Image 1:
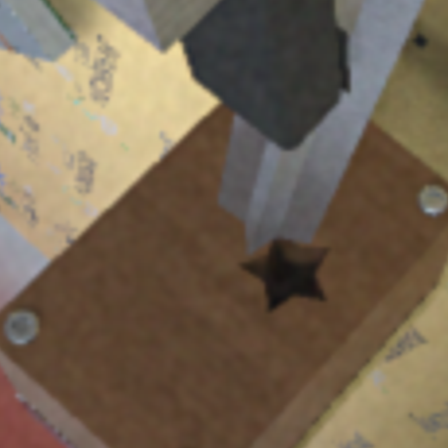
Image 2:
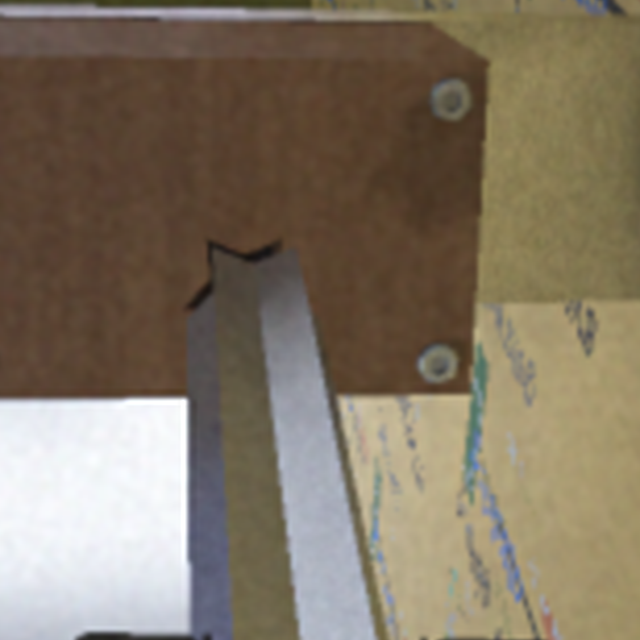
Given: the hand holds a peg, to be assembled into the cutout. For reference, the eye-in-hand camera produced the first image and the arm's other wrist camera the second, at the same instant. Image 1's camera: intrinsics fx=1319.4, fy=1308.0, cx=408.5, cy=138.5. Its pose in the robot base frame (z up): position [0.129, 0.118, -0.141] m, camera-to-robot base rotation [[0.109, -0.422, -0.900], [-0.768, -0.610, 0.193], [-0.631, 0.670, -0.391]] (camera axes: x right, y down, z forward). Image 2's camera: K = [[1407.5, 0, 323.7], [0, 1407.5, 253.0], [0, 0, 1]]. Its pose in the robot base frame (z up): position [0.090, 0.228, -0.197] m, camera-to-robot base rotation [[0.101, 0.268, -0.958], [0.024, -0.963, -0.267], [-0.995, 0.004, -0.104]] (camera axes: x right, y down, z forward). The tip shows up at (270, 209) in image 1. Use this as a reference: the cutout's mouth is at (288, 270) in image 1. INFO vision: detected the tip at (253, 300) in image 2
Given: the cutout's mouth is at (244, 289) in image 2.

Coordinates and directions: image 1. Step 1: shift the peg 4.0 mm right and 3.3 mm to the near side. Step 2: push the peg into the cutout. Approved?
Not yet. Tilt the peg's back end 5° left and 4° to the far side, pivoting on its tip. Then make that move, and guide it straight in.
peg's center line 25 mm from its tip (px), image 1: (285, 162)
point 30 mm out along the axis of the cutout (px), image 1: (293, 210)
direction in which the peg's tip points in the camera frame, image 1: [-0.19, 0.35, 0.92]
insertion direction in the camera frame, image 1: [-0.11, 0.42, 0.90]
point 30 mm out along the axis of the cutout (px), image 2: (255, 358)
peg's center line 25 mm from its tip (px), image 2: (264, 389)
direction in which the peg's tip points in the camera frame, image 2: [-0.09, -0.38, 0.92]
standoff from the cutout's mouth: 21.8 mm
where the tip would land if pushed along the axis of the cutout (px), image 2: (245, 254)
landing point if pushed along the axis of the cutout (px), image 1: (268, 252)
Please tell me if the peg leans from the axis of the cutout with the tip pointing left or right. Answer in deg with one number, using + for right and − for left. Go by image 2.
+1
